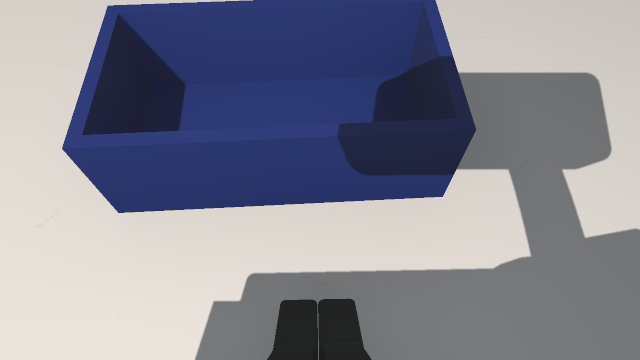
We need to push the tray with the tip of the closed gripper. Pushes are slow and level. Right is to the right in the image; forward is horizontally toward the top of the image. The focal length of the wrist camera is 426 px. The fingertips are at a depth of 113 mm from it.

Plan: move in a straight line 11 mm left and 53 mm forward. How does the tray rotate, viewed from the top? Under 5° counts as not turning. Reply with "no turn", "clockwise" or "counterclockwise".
no turn

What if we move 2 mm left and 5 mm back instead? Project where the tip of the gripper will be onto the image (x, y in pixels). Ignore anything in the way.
(310, 335)

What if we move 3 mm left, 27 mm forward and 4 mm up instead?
(307, 218)
